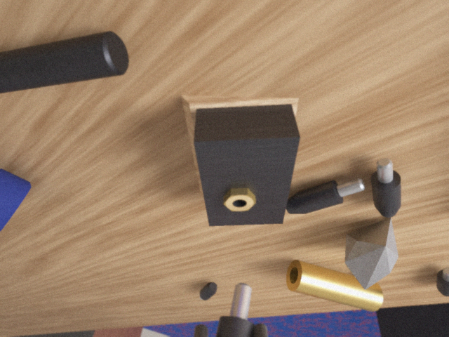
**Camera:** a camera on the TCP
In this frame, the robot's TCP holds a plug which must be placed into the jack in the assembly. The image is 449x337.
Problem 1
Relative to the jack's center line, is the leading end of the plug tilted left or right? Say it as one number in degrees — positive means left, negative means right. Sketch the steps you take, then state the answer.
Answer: Leading end at (243,285)
10 mm back along its center line: (238,318)
If it were straight, that would be at (245,319)
The difference has a component of 7.5 px left
At about 3.33 px/mm, that's 7.5 / 3.33 = 2.3 mm
Its back end leans asin(2.3 / 10) = 13° that way, so its leading end points right
Answer: -13

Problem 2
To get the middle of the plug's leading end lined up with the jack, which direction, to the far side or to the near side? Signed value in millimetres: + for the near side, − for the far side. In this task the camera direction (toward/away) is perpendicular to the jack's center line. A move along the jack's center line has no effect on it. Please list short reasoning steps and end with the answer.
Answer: Leading end at (243,285), jack at (239,203)
Gap along the axis ≈ 31.4 mm
Pushed straight in, it lands at (239,203)
Its miss has a component of 0.0 px to the near side
Scale that way ≈ 1.42 px/mm
Offset = 0.0 / 1.42 = 0.0 mm
Answer: 0.0

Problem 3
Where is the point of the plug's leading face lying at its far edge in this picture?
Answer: (243,287)

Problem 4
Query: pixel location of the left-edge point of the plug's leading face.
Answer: (237,283)

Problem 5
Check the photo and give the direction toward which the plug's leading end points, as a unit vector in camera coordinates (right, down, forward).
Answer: [0.21, -0.75, 0.63]
